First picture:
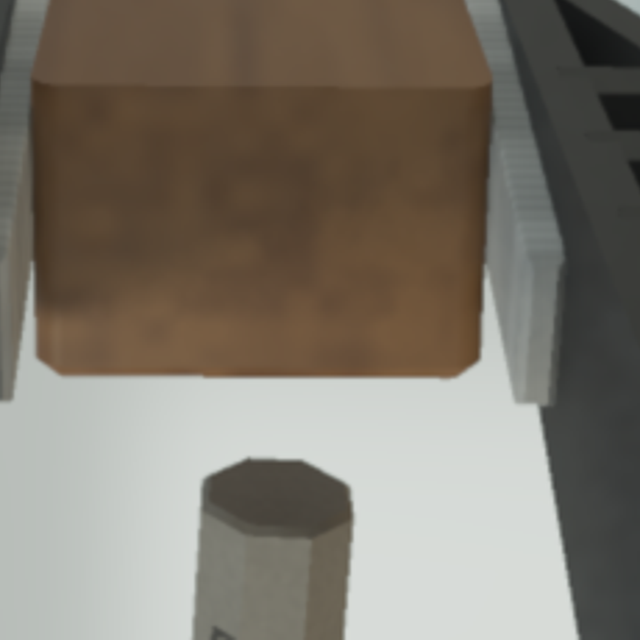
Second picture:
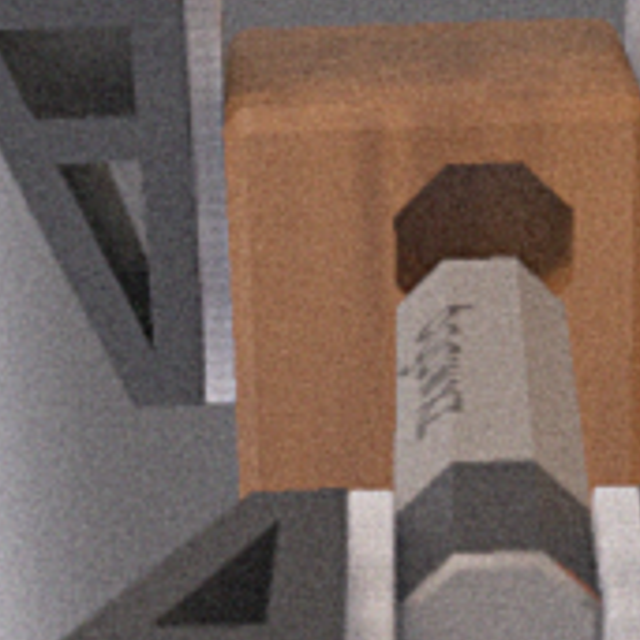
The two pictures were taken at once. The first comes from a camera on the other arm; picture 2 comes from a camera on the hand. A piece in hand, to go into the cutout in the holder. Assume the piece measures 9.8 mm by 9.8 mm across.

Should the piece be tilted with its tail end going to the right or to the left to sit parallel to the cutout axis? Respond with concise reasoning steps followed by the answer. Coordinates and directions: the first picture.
Leading end at x=277, y=491
10 mm back along its center line: x=267, y=629
If it were straight, that would be at x=275, y=629
The difference has a component of 7.8 px to the left
At about 15.29 px/mm, that's 7.8 / 15.29 = 0.5 mm
Its tail end leans asin(0.5 / 10) = 3° that way, so its leading end points to the right
=> right
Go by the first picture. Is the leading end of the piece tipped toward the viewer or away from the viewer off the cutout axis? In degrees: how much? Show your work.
Leading end at x=277, y=491
10 mm back along its center line: x=267, y=629
If it were straight, that would be at x=275, y=629
The difference has a component of 0.3 px toward the viewer
At about 8.51 px/mm, that's 0.3 / 8.51 = 0.0 mm
Its tail end leans asin(0.0 / 10) = 0° that way
=> 0 deg
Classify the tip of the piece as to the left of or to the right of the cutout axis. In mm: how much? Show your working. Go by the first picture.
Leading end at x=277, y=491, cutout at x=298, y=320
Gap along the axis ≈ 12.3 mm
Pushed straight in, it lands at x=280, y=314
Its miss has a component of 18.5 px to the left
Scale that way ≈ 15.94 px/mm
Offset = 18.5 / 15.94 = 1.2 mm
=> left, 1.2 mm
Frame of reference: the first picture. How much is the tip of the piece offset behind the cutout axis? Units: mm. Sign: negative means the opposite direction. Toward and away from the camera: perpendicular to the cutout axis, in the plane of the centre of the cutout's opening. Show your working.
The first picture: leading end at x=277, y=491, cutout at x=298, y=320
The second picture: leading end at x=481, y=334, cutout at x=484, y=248
Let g be the gap along the axis, d the offset away from the first picture's camera, and s the offset to the right in the first picture
s ≈ -1.2 mm
In the first picture it looks 10.9 mm out along the axis: 0.91 g - 0.42 d = 10.9
In the second picture it looks 4.9 mm out along the axis: 0.35 g + 0.93 d + 0.14 s = 4.9
Solving: g = 12.3 mm, d = 0.8 mm
=> 0.8
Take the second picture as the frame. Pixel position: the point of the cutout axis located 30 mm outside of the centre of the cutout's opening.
x=526, y=440
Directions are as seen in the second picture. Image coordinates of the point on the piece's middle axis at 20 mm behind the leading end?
x=489, y=474
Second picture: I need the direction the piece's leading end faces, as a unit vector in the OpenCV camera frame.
[-0.01, -0.42, 0.91]
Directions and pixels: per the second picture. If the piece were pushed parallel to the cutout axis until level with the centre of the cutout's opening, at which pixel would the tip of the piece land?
x=466, y=262
